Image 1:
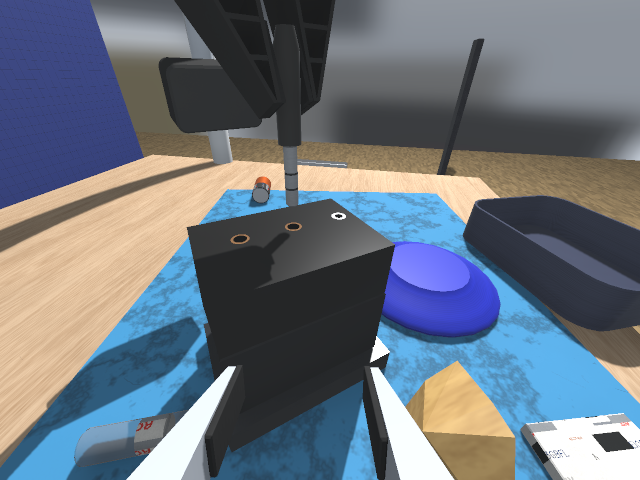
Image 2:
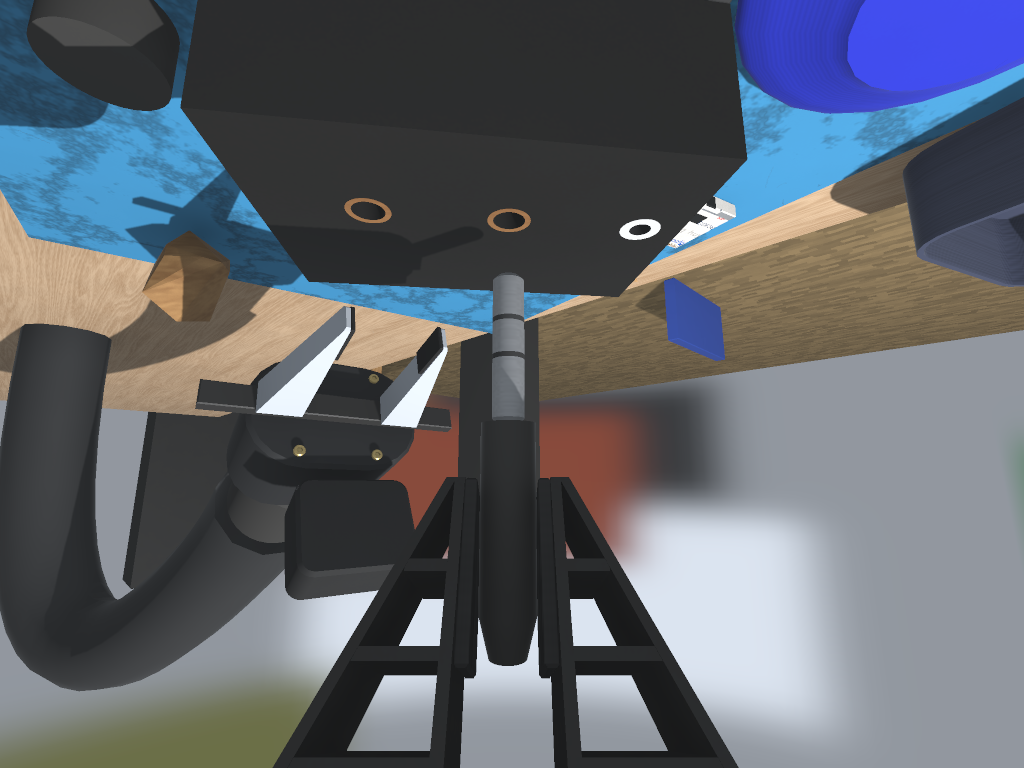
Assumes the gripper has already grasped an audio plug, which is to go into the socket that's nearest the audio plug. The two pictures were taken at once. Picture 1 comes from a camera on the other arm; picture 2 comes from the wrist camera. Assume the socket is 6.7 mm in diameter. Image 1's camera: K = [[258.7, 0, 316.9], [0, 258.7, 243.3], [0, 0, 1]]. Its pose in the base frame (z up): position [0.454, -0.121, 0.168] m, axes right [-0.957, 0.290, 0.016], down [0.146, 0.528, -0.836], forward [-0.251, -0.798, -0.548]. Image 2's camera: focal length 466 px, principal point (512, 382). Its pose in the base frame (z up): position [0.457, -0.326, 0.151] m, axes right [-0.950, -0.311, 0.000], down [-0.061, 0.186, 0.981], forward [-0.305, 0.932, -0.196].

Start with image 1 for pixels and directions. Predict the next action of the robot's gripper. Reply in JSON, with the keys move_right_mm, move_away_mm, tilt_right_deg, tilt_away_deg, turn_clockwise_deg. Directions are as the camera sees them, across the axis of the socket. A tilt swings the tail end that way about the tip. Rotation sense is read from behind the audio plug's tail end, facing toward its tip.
{"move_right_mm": 0.1, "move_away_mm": 0.1, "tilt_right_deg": 0, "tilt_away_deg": 0, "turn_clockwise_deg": 0}
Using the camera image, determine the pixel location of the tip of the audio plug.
(292, 205)
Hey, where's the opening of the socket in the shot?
(293, 226)
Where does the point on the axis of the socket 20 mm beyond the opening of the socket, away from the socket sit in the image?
(292, 191)
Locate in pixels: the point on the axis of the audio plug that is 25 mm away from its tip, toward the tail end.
(290, 155)
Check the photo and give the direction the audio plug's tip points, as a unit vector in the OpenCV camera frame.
[-0.01, 0.84, 0.54]
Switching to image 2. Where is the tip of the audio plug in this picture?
(508, 277)
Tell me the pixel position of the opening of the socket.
(509, 220)
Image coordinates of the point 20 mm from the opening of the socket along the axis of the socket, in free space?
(508, 311)
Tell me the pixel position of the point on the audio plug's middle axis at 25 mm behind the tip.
(508, 397)
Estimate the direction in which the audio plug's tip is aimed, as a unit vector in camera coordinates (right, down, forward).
[0.00, -0.98, 0.20]
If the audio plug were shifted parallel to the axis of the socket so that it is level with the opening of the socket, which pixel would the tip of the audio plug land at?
(508, 220)
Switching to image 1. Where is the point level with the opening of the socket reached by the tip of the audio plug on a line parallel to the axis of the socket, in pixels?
(293, 226)
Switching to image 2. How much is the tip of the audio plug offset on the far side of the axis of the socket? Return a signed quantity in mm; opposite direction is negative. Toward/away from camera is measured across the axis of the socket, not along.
+0.1
